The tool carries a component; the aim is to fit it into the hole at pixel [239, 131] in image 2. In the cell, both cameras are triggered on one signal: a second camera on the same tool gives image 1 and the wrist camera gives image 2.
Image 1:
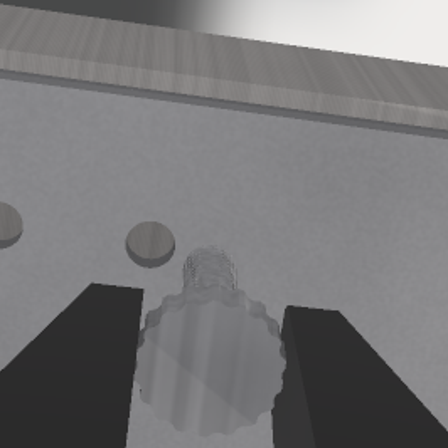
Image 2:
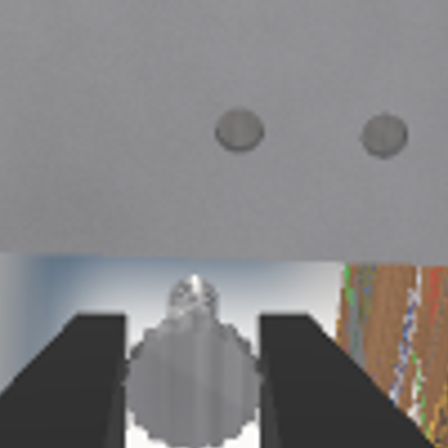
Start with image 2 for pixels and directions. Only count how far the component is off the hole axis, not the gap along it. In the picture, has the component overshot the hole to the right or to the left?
It has overshot to the left.
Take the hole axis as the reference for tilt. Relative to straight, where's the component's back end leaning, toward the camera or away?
It's leaning toward the camera.
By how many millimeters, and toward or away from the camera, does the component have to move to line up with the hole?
10.4 mm toward the camera.
